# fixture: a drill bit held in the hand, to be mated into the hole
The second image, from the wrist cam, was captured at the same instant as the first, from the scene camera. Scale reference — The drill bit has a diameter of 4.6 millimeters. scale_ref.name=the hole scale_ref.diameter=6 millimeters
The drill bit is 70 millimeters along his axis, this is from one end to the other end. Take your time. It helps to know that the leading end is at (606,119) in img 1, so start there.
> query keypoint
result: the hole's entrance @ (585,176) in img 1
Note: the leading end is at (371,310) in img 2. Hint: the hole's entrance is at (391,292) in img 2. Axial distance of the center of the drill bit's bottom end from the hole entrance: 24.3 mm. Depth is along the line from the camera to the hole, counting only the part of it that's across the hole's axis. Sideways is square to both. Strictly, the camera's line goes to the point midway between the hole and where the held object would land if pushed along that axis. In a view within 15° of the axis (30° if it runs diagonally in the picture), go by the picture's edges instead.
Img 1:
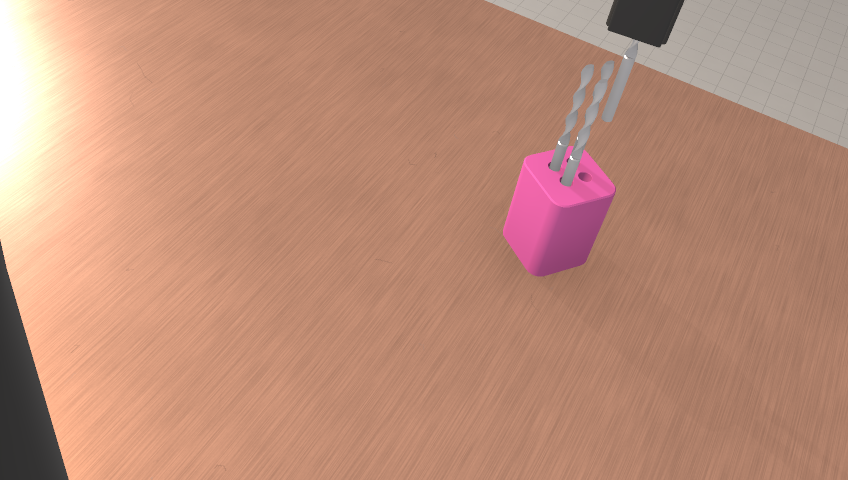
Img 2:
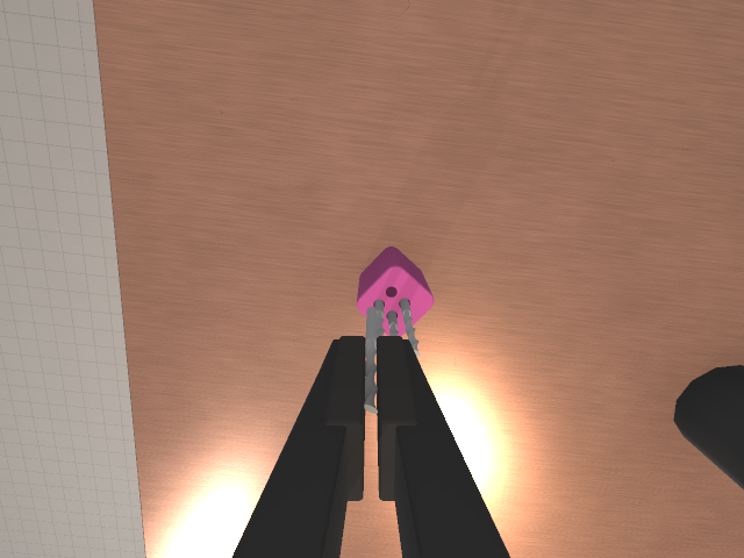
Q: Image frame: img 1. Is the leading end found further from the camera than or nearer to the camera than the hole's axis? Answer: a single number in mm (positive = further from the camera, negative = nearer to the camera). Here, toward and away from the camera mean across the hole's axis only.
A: 10.3
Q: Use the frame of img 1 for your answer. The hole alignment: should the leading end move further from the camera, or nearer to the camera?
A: Nearer
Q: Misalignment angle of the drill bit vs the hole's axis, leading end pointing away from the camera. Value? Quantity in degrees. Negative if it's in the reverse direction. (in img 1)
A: -0.2
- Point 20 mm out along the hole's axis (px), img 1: (598,141)
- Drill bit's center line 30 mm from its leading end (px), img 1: (628,59)
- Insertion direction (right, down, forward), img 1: [-0.12, 0.67, 0.73]
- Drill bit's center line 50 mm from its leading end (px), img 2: (371,369)
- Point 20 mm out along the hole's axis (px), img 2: (393,306)
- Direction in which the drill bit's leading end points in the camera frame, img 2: [0.01, -0.30, 0.95]
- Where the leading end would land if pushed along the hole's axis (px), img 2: (371,293)
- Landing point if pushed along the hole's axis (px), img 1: (589,162)
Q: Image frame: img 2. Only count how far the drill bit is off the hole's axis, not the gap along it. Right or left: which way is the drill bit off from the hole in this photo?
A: It's off to the left.
